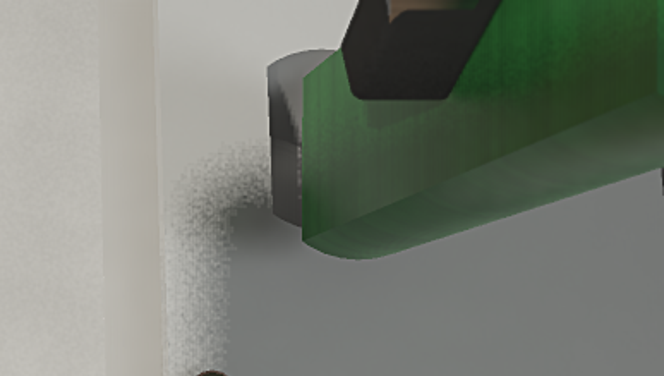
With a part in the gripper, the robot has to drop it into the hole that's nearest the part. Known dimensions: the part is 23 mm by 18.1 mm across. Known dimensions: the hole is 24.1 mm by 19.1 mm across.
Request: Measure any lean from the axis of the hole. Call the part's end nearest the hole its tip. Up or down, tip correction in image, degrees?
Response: Down 8°
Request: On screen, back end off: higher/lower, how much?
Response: Lower, 8°
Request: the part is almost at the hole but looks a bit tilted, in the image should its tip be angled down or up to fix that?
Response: its tip should be angled down.
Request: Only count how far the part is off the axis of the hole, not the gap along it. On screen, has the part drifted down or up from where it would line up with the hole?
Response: Down
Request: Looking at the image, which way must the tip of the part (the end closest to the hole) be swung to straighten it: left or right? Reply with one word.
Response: right
